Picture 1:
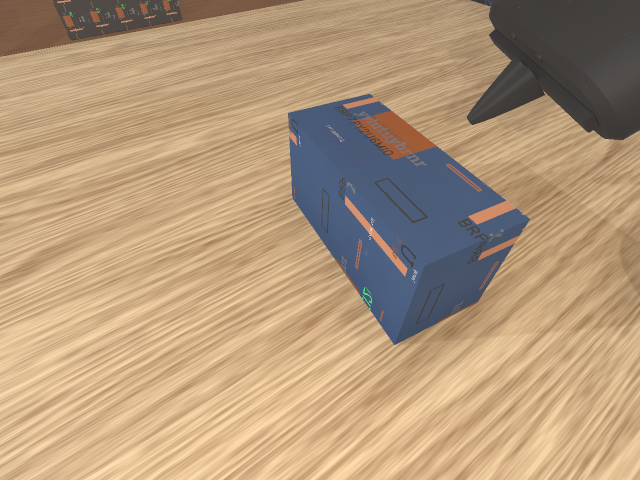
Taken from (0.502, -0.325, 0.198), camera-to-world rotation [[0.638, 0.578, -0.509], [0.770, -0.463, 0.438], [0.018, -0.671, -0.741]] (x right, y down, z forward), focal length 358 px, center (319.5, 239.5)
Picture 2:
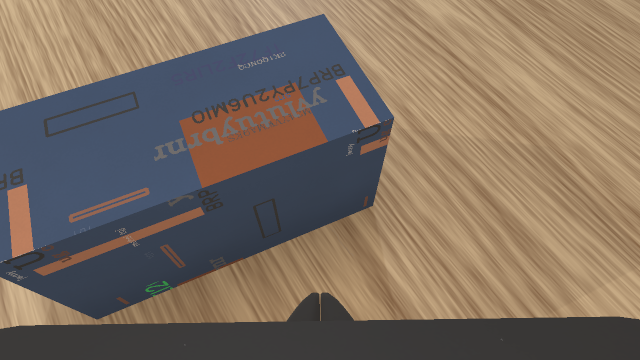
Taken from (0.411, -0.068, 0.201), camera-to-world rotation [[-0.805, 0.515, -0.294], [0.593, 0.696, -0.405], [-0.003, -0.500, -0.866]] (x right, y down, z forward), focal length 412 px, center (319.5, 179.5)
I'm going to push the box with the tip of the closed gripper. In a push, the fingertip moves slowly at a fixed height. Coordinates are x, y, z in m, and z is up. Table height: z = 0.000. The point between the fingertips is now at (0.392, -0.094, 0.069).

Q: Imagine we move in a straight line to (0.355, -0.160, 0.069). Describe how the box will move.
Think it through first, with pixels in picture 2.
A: The push goes from (319, 299) to (298, 114).
In picture 2, it goes mostly up.
The center of mass is at (208, 169). Projected to the push's height, it's at (190, 128).
The push's line passes right of the center of mass.
Pushing up, right of the center of mass, turns it counterclockwise.
Answer: It slides, and turns counterclockwise by about 15° (seen from above).

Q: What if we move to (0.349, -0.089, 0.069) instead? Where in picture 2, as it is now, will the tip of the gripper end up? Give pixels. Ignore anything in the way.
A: (430, 235)

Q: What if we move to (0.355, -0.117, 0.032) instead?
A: (356, 227)

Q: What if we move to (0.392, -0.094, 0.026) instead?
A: (320, 325)

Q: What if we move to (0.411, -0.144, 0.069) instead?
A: (193, 216)

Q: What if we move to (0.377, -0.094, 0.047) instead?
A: (353, 288)

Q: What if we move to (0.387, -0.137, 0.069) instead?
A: (261, 194)
